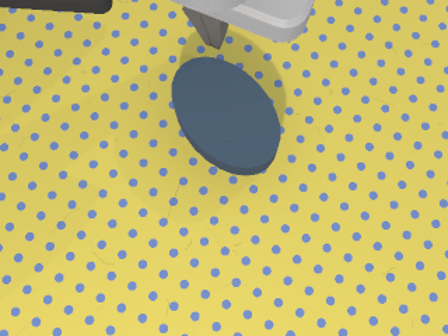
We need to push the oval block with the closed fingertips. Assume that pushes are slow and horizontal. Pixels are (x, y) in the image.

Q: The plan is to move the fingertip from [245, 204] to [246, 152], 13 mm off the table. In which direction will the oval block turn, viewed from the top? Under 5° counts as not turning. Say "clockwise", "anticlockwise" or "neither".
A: anticlockwise
